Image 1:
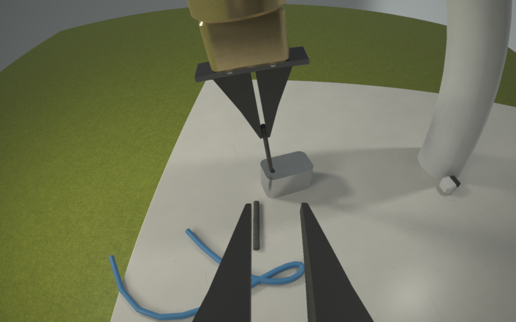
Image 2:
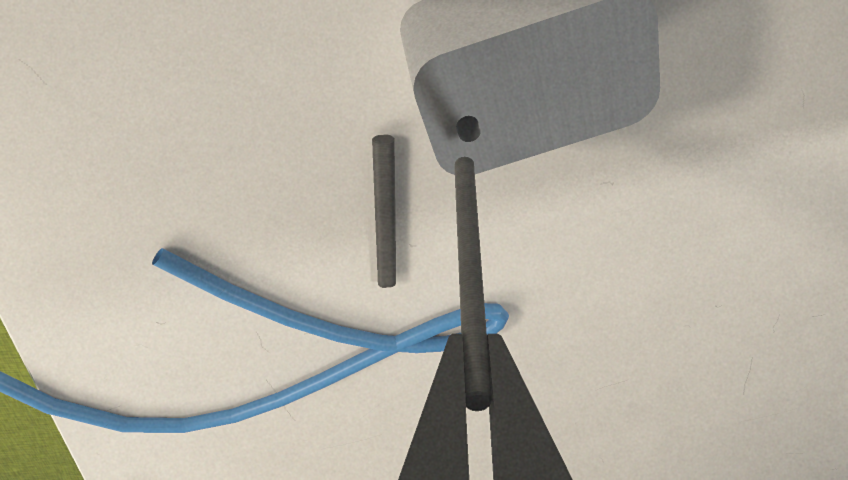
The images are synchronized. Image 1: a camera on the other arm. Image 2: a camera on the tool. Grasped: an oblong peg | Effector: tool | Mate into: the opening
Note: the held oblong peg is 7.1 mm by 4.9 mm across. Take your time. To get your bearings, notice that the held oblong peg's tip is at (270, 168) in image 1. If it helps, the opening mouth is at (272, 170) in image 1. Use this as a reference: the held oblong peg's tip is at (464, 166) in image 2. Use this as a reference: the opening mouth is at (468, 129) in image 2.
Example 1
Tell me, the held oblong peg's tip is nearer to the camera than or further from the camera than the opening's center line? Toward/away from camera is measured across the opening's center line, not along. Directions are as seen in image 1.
Nearer

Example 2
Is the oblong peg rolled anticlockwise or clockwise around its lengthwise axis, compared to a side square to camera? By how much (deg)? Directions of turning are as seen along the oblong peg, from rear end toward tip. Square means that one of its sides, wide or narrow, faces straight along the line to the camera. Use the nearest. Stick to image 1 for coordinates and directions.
Hard to tell from this view: somewhere between 26° clockwise and 29° anticlockwise. I'd look again from closer, or from another side.

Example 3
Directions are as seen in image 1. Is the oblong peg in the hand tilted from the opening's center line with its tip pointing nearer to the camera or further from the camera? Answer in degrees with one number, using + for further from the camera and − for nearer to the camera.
6

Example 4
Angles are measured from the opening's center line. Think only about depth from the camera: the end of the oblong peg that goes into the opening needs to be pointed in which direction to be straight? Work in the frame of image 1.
Toward the camera

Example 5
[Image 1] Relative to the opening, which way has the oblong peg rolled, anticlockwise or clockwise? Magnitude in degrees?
15° clockwise

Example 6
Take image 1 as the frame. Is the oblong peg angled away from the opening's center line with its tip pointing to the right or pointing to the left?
Right

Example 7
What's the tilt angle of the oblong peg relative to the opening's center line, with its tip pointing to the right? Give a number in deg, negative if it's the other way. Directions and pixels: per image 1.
7

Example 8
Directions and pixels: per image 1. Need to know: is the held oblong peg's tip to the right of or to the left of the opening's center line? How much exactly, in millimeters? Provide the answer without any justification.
2.1 mm left

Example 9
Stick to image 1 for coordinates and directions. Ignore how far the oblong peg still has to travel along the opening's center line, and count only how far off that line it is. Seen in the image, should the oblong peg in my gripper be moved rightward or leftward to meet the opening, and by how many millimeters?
Rightward, 2.1 mm
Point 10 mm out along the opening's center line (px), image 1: (272, 164)
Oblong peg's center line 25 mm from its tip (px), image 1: (268, 153)
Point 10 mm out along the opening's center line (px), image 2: (475, 150)
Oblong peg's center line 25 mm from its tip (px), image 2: (468, 238)
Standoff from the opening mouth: 8.8 mm
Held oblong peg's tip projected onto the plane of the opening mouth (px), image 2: (458, 146)
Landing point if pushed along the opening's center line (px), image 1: (270, 173)
